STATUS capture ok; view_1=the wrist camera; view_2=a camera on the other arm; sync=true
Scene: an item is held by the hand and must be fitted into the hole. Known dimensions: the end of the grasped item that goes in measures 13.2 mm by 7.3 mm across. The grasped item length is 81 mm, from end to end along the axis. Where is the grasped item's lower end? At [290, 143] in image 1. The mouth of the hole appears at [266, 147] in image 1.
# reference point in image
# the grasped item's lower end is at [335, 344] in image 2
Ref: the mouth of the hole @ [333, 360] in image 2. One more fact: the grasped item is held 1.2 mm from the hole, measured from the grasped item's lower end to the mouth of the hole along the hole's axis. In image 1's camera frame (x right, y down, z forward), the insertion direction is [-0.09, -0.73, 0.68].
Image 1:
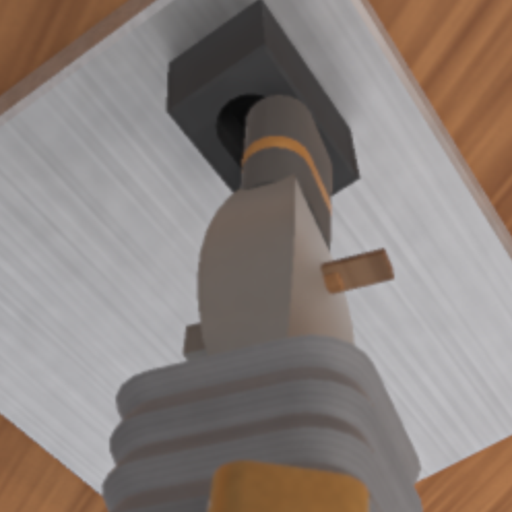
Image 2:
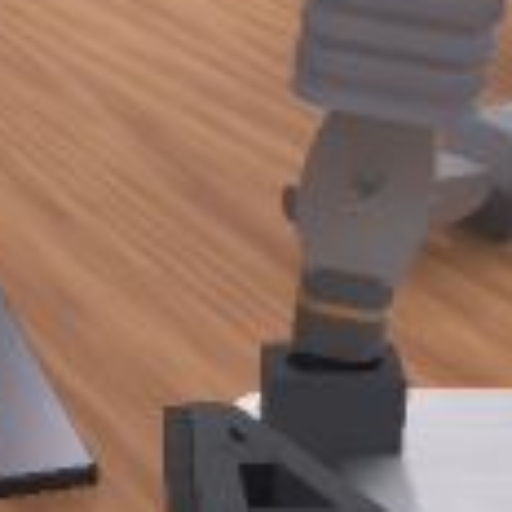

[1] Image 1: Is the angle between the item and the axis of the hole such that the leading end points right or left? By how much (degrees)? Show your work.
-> Leading end at [290, 143]
30 mm back along its center line: [279, 347]
If it were straight, that would be at [309, 307]
The difference has a component of 33.9 px left
At about 10.73 px/mm, that's 33.9 / 10.73 = 3.2 mm
Its rear end leans asin(3.2 / 30) = 6° that way, so its leading end points right
Answer: 6° right
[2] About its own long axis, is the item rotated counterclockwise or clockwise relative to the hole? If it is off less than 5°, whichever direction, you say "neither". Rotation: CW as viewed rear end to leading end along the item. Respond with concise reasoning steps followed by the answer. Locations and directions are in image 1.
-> Across its leading end, its midline runs from [261, 151] to [319, 135]
Matched to the hole, that would run from [264, 157] to [316, 129]
So it's rolled about 13° clockwise
Answer: clockwise
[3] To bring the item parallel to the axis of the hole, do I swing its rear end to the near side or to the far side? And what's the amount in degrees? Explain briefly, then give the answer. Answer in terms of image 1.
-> If it were straight, the item would be seen about 28° from end-on
It's seen about 38° from end-on
Its rear end leans 38 - 28 = 10° to the far side, so its leading end points to the near side
Answer: 10° to the near side
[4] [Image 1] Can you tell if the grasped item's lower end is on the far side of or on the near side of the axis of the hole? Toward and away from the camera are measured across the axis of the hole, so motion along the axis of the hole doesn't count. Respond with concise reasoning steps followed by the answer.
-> Image 1: leading end at [290, 143], hole at [266, 147]
Image 2: leading end at [335, 344], hole at [333, 360]
Let g be the gap along the axis, d the offset away from image 1's camera, and s the offset to the right in image 1
s ≈ 2.7 mm
In image 1 it looks -0.3 mm out along the axis: 0.48 g + 0.88 d - 0.02 s = -0.3
In image 2 it looks 2.2 mm out along the axis: 0.9 g - 0.15 d + 0.4 s = 2.2
Solving: g = 1.1 mm, d = -0.9 mm
Answer: near side
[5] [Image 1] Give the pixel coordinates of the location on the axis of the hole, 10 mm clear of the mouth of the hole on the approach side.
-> [270, 195]
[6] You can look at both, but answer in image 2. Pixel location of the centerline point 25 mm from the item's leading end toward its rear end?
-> [366, 189]
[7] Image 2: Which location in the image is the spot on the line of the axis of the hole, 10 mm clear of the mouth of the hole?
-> [337, 294]
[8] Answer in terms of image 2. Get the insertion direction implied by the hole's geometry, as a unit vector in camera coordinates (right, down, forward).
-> [-0.01, 0.88, 0.47]
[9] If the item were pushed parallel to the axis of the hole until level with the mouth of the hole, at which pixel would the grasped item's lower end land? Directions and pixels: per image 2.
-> [334, 352]
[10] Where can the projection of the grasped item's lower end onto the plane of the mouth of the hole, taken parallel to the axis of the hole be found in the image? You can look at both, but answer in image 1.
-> [289, 138]
